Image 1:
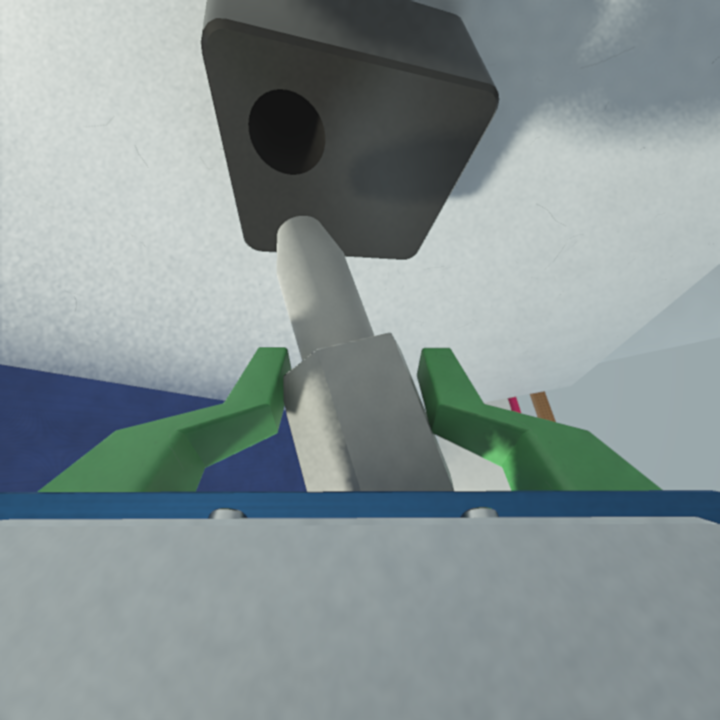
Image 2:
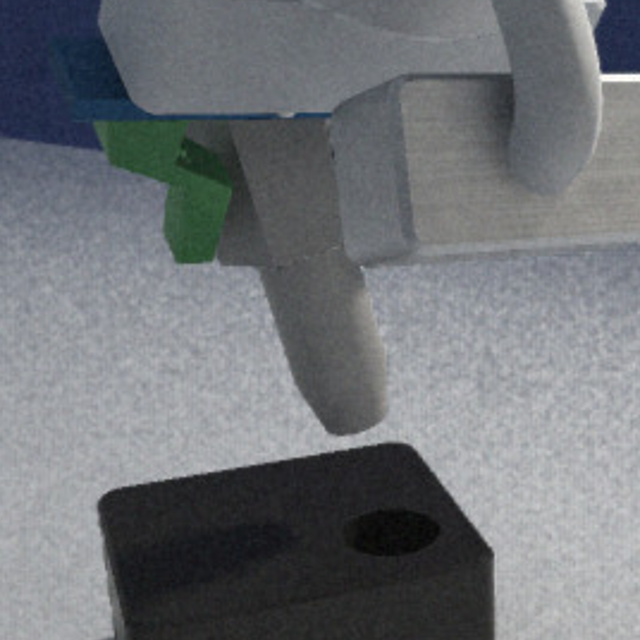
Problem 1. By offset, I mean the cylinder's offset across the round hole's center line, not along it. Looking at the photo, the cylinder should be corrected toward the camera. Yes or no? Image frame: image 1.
Yes
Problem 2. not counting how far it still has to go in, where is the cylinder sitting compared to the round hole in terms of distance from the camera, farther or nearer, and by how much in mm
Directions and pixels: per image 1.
farther, 15.7 mm
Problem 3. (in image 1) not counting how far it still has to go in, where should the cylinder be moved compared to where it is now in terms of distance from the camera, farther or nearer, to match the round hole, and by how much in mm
nearer, 15.7 mm
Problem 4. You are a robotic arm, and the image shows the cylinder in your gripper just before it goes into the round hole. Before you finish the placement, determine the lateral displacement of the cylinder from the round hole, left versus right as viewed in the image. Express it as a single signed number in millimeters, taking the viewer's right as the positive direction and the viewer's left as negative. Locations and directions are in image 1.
+2.2 mm
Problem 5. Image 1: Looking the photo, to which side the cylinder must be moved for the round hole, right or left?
Left
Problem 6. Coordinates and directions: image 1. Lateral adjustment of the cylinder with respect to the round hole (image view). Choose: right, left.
Left
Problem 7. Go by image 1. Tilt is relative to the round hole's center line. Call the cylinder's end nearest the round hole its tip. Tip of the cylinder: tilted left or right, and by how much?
Left by 12°
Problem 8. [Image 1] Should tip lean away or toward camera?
away
